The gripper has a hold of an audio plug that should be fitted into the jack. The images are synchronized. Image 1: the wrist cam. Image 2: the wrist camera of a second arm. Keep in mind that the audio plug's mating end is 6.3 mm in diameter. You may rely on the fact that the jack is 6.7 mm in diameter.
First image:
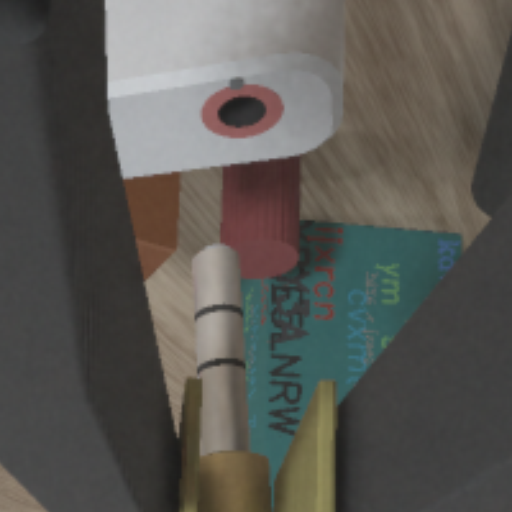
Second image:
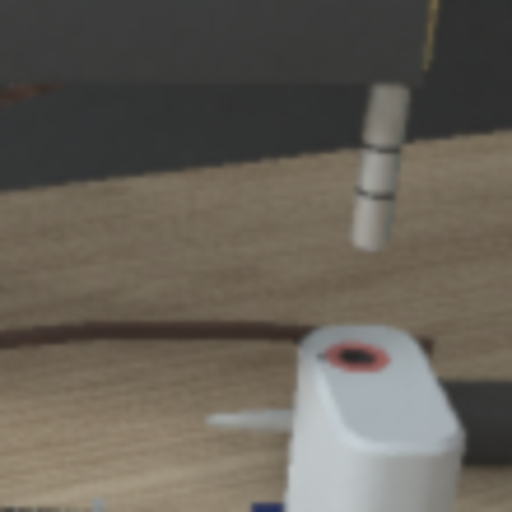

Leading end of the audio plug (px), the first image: (215, 252)
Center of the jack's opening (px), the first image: (241, 112)
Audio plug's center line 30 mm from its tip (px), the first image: (226, 464)
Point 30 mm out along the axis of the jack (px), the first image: (234, 311)
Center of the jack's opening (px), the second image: (357, 357)
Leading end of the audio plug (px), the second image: (369, 247)
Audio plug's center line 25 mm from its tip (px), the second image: (389, 94)
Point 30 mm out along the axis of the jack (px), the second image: (375, 191)
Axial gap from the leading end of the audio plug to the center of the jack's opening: 21.5 mm
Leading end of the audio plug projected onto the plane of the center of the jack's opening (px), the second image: (356, 365)
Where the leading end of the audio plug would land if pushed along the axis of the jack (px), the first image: (220, 111)

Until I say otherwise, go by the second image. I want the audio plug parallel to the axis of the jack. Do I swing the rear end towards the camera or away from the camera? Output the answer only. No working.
Towards

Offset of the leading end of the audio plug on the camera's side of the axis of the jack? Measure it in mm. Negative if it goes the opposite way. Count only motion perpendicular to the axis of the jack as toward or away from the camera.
+2.9
